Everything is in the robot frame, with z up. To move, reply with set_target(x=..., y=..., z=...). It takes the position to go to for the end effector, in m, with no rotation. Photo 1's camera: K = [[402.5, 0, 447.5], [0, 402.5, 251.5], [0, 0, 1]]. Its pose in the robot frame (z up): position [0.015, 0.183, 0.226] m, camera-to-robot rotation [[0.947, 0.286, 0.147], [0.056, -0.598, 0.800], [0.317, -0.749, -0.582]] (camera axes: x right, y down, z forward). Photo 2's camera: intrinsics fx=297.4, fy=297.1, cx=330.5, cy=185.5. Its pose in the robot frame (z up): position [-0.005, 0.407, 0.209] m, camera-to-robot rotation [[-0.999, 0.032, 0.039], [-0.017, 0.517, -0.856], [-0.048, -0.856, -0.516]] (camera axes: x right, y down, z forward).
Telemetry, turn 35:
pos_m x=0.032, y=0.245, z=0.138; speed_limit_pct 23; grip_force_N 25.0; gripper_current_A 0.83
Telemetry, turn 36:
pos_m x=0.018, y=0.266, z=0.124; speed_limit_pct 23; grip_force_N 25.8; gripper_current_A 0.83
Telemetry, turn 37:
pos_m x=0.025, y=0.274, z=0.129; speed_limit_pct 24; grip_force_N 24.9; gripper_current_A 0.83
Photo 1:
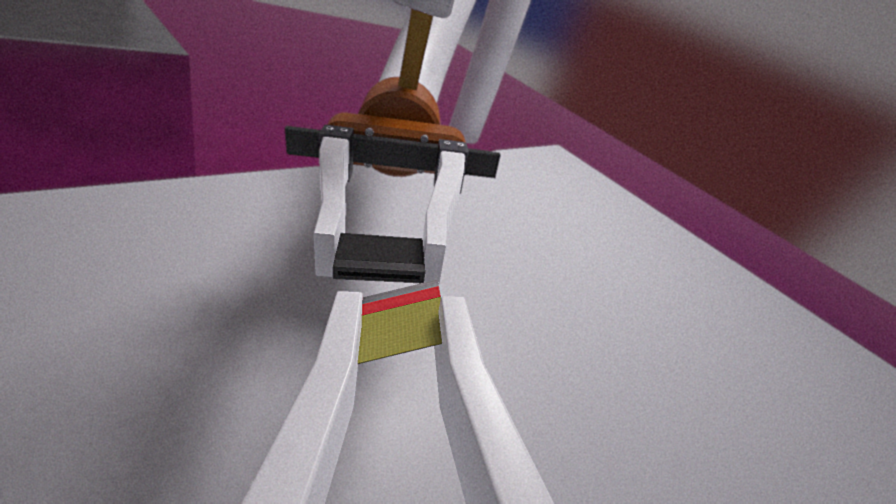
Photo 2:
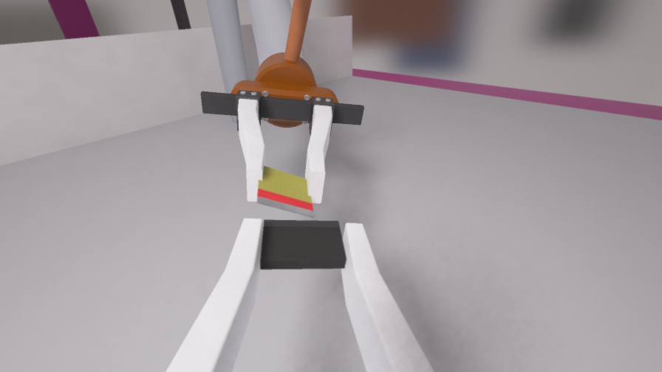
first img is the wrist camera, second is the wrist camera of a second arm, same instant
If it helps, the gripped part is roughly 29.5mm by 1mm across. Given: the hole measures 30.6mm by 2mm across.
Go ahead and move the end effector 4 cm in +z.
set_target(x=0.025, y=0.274, z=0.169)
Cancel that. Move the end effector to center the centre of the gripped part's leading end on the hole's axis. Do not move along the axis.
set_target(x=0.018, y=0.273, z=0.127)
